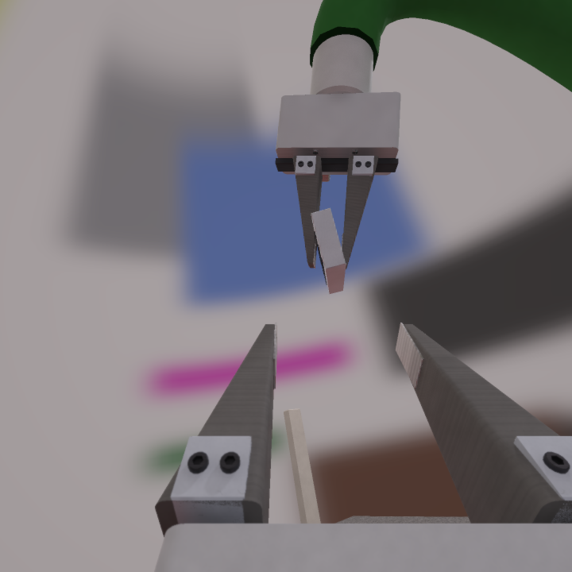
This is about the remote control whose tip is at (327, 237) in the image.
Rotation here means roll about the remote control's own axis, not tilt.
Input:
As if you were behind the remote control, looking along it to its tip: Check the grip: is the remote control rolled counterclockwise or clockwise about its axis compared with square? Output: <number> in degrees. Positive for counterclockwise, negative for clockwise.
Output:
-18
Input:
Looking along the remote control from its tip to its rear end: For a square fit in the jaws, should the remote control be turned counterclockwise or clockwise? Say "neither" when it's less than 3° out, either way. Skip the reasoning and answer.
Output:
Clockwise
